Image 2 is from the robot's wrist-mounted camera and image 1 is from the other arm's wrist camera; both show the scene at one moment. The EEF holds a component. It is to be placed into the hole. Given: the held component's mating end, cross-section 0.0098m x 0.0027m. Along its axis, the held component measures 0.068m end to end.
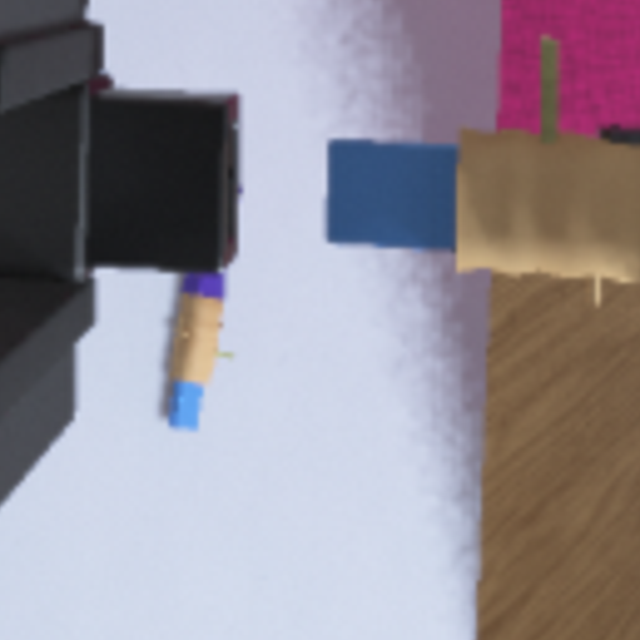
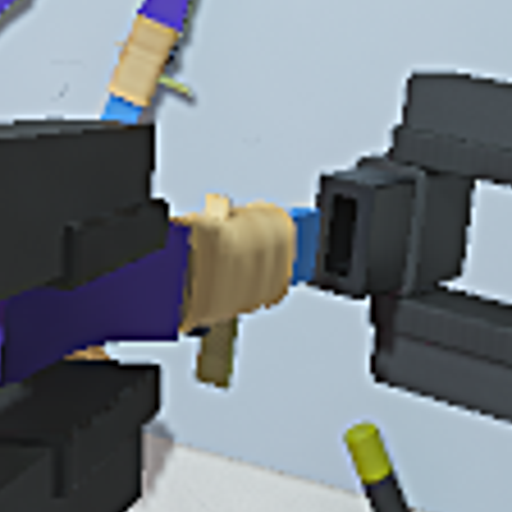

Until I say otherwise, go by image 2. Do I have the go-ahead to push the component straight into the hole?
Yes. It's lined up and straight, so guide it straight in.

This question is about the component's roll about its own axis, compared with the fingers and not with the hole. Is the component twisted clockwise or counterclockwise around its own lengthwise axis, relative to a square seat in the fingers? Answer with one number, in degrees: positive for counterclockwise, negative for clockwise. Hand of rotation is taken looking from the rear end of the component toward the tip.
-8

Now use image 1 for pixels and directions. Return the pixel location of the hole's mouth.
(233, 181)

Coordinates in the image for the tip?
(327, 190)

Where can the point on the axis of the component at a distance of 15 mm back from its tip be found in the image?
(482, 199)

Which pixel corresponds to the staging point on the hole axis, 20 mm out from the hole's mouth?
(436, 192)

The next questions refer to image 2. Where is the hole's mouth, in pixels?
(339, 236)

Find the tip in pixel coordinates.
(309, 243)

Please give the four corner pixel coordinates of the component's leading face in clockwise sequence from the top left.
(305, 207), (321, 211), (312, 278), (296, 274)

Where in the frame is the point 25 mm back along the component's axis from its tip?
(211, 266)

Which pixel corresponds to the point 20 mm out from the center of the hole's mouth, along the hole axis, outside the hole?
(267, 254)

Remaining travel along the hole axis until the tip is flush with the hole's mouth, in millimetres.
9.5 mm

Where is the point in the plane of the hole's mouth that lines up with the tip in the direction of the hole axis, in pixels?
(341, 235)

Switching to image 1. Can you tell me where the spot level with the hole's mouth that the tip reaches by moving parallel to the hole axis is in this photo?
(232, 185)

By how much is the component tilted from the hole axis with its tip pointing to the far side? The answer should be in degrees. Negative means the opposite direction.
0
